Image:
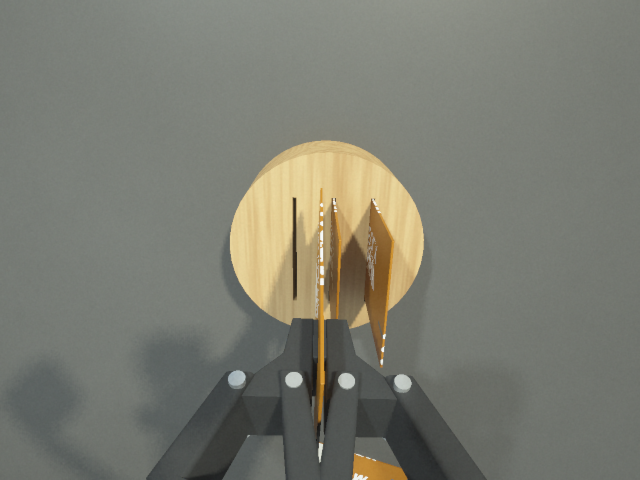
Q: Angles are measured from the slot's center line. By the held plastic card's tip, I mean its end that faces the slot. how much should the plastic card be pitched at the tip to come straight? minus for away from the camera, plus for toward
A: -17°
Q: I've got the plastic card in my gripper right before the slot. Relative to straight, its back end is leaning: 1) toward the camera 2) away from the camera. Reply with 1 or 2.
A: 2
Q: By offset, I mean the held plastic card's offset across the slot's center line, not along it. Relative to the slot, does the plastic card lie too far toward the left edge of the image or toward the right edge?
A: It lies too far toward the right edge.
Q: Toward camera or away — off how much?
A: 13.0 mm toward the camera.
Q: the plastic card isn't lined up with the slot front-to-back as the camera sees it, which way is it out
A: forward, toward the camera
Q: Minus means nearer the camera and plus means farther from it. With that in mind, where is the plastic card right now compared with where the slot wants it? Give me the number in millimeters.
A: -13.0 mm
